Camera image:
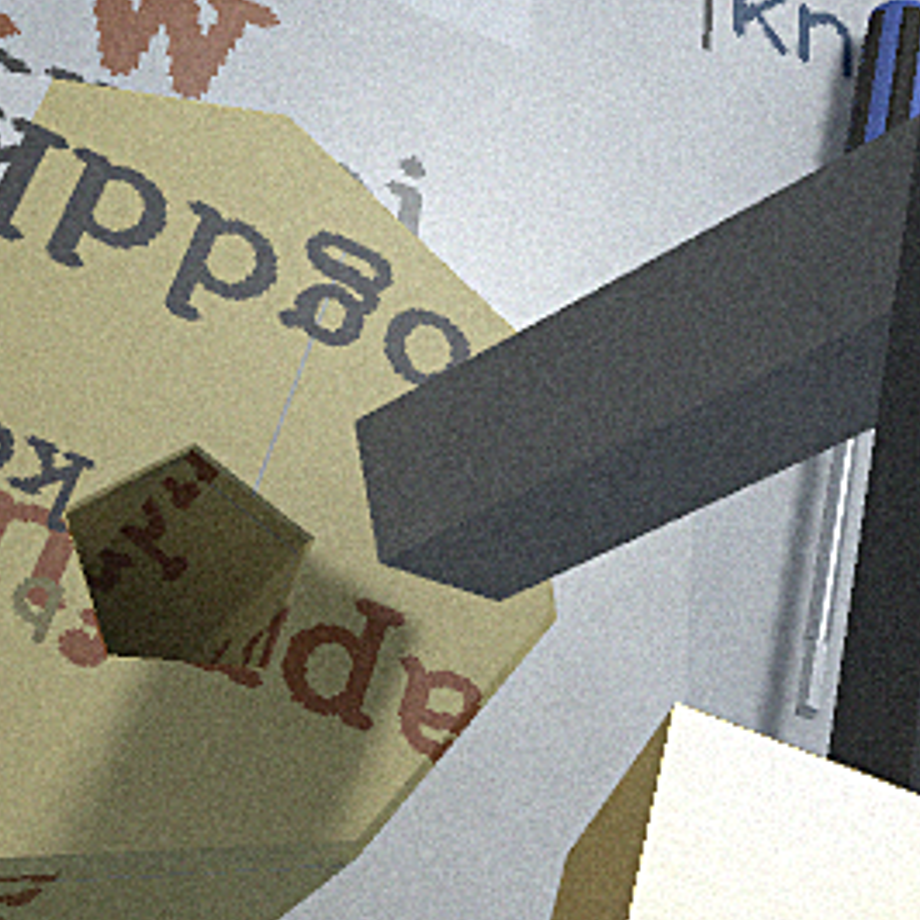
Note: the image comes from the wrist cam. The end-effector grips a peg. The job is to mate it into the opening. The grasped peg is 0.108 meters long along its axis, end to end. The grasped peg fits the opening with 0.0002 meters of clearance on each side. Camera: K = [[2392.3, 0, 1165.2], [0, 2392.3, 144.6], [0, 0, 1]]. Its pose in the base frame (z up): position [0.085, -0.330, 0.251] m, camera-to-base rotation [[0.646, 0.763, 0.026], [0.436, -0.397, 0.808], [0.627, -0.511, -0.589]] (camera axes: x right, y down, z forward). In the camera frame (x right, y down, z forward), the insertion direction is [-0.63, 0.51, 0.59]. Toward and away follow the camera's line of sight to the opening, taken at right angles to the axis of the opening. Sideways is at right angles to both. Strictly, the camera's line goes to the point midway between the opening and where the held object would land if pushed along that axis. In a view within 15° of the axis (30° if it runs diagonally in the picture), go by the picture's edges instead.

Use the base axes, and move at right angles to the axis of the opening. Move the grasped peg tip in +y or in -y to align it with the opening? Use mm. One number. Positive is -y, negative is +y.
+14.0
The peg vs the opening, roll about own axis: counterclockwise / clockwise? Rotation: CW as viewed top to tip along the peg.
Clockwise
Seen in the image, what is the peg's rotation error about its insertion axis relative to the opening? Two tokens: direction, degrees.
clockwise 5
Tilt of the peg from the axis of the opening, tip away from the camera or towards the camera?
Towards
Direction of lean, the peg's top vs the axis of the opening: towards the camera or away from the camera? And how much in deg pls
5 degrees away
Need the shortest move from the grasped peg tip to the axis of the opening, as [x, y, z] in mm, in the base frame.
[-8.9, -14.0, 0.0]
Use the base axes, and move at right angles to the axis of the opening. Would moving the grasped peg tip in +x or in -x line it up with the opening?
-x
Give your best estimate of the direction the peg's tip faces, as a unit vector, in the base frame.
[-0.19, -0.12, -0.97]
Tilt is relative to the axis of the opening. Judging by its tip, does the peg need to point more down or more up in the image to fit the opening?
down
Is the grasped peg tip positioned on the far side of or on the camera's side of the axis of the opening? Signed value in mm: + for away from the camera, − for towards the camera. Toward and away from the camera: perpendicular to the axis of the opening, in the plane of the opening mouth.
+12.6
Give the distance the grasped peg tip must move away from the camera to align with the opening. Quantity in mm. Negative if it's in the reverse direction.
-12.6
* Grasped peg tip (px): (448, 491)
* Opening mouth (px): (191, 562)
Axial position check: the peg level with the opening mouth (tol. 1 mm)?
No
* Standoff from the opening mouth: 12.8 mm
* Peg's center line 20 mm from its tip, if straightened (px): (562, 382)
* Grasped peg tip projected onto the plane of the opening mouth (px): (381, 553)
